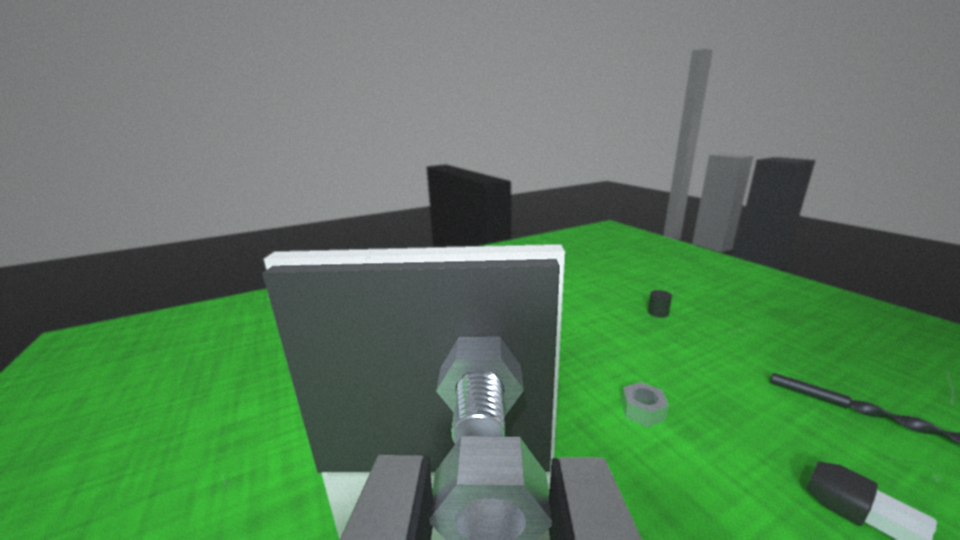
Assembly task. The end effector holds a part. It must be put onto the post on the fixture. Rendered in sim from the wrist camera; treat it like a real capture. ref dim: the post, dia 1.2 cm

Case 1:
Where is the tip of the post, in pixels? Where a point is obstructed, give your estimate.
(478, 436)
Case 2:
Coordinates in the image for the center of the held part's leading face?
(490, 471)
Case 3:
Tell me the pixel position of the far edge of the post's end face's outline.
(477, 455)
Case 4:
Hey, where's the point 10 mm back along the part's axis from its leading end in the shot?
(490, 521)
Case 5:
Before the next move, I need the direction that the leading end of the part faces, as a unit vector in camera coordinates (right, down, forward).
[0.03, -0.40, 0.92]
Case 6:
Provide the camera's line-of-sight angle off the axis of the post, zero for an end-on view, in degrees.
46°
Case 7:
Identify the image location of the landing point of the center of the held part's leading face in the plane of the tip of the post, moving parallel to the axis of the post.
(490, 440)
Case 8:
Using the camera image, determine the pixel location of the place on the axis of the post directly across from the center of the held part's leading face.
(476, 466)
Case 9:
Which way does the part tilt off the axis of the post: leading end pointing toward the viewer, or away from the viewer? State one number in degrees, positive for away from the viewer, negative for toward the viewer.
-1
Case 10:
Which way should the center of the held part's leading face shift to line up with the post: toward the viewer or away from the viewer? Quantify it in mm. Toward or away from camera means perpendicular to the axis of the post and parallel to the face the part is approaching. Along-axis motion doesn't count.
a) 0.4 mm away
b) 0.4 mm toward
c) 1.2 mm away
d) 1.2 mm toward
d
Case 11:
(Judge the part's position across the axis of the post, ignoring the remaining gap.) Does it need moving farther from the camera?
No.
